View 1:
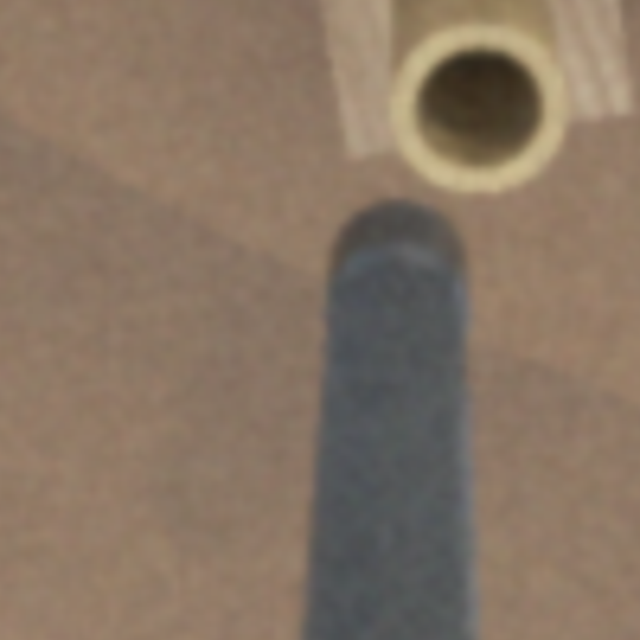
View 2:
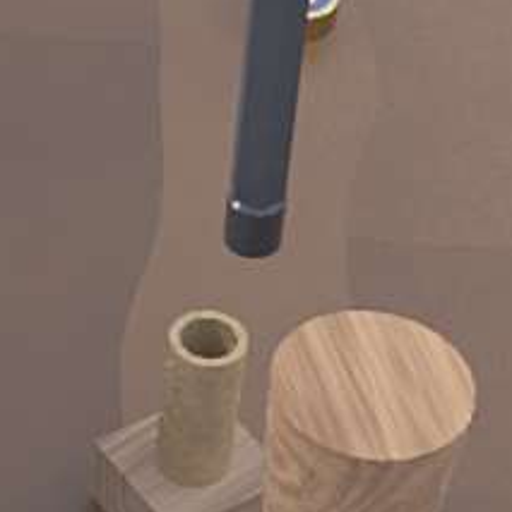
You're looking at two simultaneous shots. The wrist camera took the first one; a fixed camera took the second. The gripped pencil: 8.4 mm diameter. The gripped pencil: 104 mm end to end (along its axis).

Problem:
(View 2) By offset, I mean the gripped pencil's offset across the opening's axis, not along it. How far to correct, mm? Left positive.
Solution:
4.3 mm
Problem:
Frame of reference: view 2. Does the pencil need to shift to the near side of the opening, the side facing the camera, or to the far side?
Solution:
far
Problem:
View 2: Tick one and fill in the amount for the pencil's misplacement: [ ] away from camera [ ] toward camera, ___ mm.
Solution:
Toward camera, 3.8 mm
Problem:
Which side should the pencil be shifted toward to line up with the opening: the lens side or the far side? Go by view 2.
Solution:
the far side
